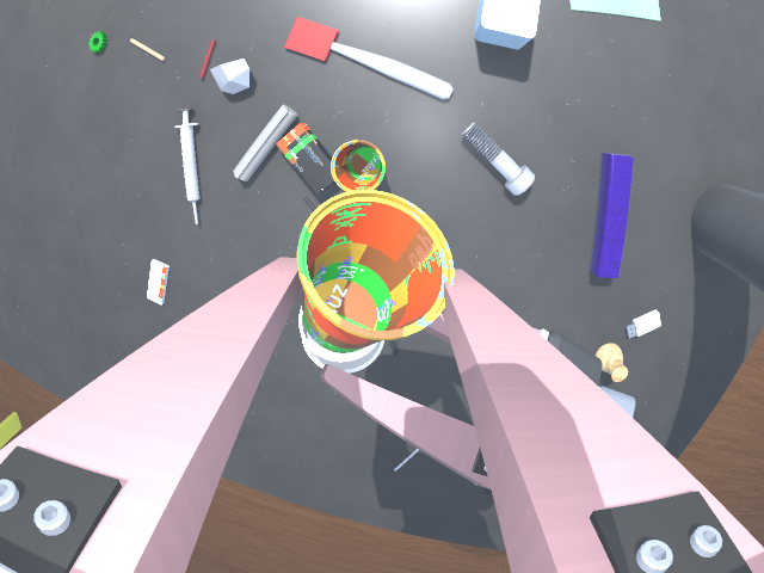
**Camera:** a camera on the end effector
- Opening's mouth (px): (341, 319)
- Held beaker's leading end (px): (341, 314)
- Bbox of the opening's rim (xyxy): [301, 282, 381, 358]
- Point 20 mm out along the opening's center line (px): (339, 304)
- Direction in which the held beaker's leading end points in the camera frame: [-0.28, 0.36, 0.89]
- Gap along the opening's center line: 32 mm
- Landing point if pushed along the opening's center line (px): (344, 336)
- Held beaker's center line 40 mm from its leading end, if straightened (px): (335, 269)
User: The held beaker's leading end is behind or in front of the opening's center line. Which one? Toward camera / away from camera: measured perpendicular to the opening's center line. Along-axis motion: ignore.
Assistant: In front
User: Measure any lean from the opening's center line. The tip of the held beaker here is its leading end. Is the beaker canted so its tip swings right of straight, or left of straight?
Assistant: Left
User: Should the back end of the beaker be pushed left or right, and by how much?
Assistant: Left, 14°
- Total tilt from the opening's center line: 14 degrees
